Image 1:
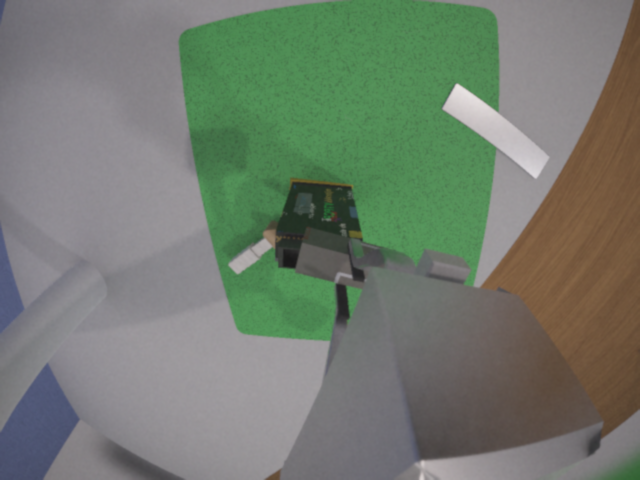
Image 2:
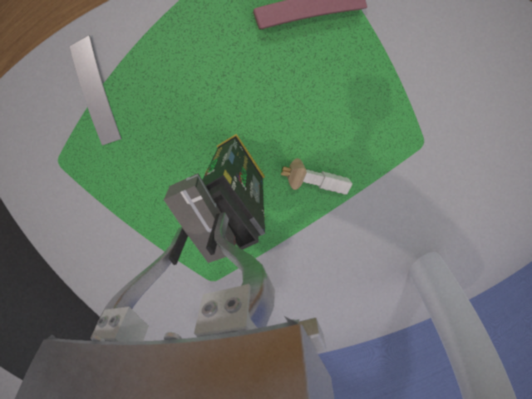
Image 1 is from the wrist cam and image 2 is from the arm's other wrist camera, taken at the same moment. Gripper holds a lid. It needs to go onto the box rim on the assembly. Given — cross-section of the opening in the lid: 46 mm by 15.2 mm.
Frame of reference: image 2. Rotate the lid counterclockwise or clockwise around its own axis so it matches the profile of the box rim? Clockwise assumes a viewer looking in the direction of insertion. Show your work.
Across its leading end, its midline runs from (190, 218) to (217, 207)
Matched to the box rim, that would run from (191, 220) to (216, 205)
So it's rolled about 9° clockwise
=> Counterclockwise

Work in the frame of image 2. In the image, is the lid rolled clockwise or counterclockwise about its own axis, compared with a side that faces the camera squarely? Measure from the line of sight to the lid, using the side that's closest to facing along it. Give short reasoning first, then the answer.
Across its leading end, its midline runs from (190, 218) to (217, 207)
Square to the camera, that would run from (188, 210) to (219, 215)
So it's rolled about 35° counterclockwise
=> Counterclockwise

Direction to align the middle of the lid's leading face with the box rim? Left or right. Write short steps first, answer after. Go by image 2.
Leading end at (203, 213), box rim at (230, 222)
Gap along the axis ≈ 3.0 mm
Pushed straight on, it lands at (204, 210)
Its miss has a component of 28.3 px left
Scale that way ≈ 1.6 px/mm
Offset = 28.3 / 1.6 = 17.7 mm
=> Right

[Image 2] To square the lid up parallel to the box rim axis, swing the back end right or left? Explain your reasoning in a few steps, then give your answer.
Leading end at (203, 213)
10 mm back along its center line: (202, 222)
If it were straight, that would be at (200, 222)
The difference has a component of 1.8 px right
At about 1.73 px/mm, that's 1.8 / 1.73 = 1.0 mm
Its back end leans asin(1.0 / 10) = 6° that way, so its leading end points left
=> Left

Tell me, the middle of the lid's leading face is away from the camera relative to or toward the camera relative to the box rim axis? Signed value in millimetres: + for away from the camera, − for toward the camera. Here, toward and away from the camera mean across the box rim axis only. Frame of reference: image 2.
-4.3

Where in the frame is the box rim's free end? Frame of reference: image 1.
(317, 260)

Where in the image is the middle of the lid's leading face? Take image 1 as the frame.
(347, 252)

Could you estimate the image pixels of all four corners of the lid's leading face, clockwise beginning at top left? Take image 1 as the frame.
(306, 226), (396, 250), (383, 276), (299, 255)

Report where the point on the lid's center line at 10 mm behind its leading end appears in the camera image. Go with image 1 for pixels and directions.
(346, 263)

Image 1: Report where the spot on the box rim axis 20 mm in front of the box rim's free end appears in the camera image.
(316, 281)

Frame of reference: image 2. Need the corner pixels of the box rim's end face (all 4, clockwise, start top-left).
(200, 201), (219, 190), (258, 242), (241, 250)

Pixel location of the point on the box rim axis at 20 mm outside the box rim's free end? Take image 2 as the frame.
(227, 242)

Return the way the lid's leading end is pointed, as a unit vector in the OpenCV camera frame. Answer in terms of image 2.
[-0.13, -0.50, 0.85]

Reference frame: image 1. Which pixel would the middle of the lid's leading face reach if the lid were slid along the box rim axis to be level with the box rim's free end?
(347, 249)
